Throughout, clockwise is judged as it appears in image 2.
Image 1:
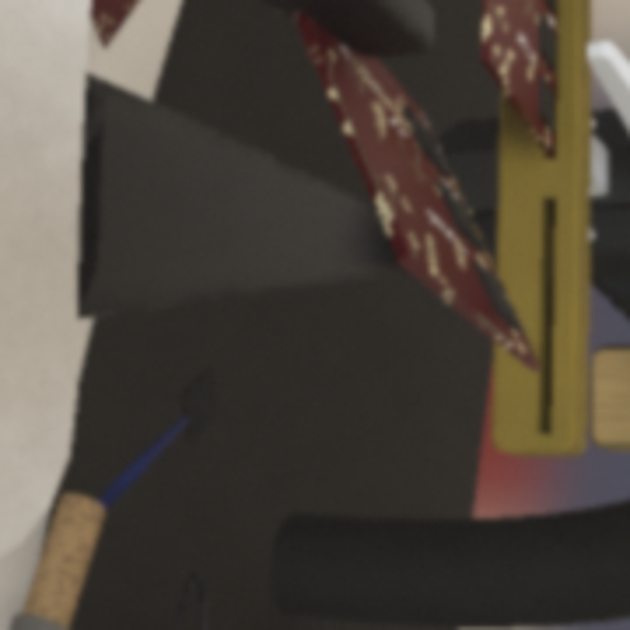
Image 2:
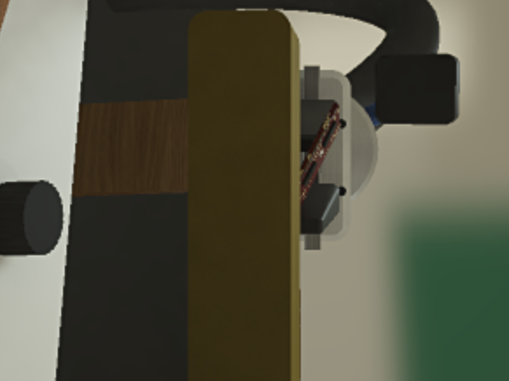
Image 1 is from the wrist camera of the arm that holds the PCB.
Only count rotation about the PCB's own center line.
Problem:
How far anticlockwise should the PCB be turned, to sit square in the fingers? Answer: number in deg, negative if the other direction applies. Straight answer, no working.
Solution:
+27

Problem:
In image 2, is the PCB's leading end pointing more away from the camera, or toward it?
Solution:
toward

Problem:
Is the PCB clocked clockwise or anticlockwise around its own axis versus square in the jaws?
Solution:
clockwise
